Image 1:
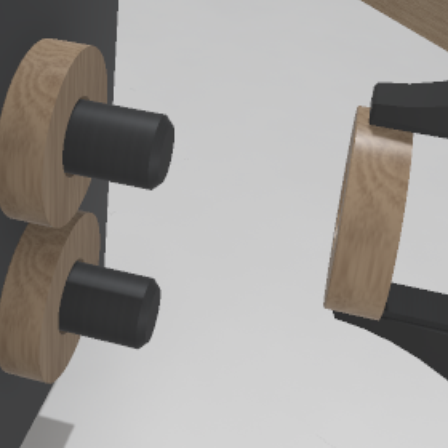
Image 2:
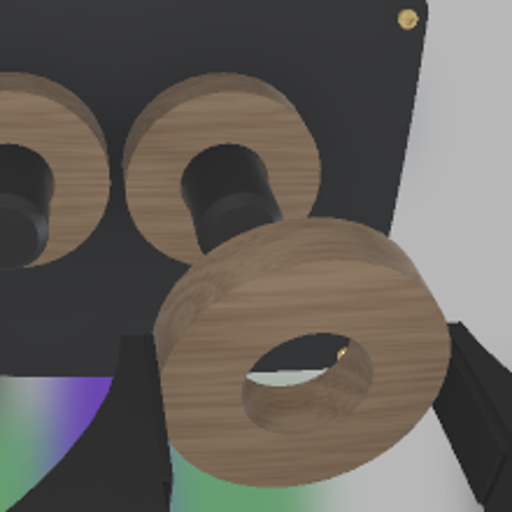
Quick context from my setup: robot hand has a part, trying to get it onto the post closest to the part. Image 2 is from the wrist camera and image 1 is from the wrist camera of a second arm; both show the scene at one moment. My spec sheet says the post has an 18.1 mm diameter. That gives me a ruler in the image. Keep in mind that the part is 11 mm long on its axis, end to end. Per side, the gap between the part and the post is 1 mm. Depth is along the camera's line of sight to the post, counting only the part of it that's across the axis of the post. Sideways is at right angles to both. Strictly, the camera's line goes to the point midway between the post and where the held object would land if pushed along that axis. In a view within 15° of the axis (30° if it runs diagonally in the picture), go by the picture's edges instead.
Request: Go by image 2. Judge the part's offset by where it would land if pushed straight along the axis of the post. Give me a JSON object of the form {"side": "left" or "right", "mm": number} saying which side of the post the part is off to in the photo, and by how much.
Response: {"side": "right", "mm": 2.3}
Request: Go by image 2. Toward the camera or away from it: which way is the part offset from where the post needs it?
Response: Toward
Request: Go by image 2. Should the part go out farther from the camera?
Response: Yes
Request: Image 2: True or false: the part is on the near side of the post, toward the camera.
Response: True
